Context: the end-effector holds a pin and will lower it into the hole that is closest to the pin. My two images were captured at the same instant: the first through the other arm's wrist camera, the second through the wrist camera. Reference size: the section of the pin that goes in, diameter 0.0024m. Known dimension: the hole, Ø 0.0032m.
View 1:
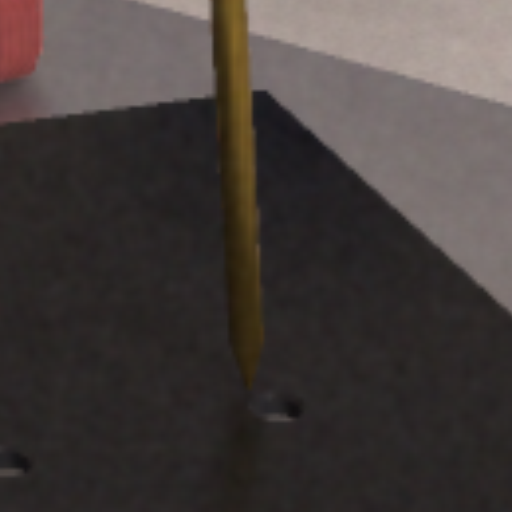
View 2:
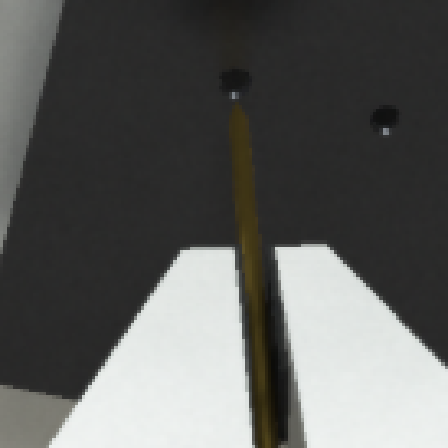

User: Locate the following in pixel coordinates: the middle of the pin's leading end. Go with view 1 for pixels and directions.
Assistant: (248, 388)
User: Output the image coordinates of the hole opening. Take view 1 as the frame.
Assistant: (276, 406)
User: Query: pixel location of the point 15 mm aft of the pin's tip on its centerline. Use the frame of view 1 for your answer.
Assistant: (238, 184)
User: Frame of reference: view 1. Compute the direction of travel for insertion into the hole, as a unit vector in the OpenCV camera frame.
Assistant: [-0.05, 0.90, 0.42]
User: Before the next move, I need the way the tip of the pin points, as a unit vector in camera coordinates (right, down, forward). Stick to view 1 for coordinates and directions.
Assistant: [0.03, 0.93, 0.36]
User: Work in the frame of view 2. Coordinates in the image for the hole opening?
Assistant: (234, 82)
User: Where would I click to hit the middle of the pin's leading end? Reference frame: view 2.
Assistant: (236, 103)
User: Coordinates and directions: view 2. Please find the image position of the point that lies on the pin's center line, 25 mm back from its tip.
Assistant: (248, 239)
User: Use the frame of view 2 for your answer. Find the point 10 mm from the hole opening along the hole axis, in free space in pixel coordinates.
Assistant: (238, 124)
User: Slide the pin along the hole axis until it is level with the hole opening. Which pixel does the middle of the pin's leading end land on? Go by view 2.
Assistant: (236, 103)
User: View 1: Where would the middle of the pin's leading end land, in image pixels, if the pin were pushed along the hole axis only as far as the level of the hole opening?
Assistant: (248, 390)
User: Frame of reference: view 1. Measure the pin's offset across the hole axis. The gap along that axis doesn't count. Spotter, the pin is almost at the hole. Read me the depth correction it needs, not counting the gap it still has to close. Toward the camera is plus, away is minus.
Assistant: +1.9 mm
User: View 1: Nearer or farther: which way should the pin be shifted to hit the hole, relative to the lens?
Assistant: Nearer
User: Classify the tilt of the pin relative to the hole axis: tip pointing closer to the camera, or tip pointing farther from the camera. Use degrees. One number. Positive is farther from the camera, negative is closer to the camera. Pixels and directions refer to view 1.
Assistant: -4.4
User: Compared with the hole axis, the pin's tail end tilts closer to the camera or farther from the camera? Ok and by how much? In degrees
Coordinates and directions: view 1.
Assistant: 4.4 degrees farther
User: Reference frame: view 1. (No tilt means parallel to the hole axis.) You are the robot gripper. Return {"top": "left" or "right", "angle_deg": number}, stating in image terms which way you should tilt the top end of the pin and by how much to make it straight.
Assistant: {"top": "right", "angle_deg": 4.7}
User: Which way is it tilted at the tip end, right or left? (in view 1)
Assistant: right
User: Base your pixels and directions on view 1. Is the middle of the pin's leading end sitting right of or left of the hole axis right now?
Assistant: Left
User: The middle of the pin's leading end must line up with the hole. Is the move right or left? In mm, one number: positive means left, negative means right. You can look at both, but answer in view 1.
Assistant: -2.0
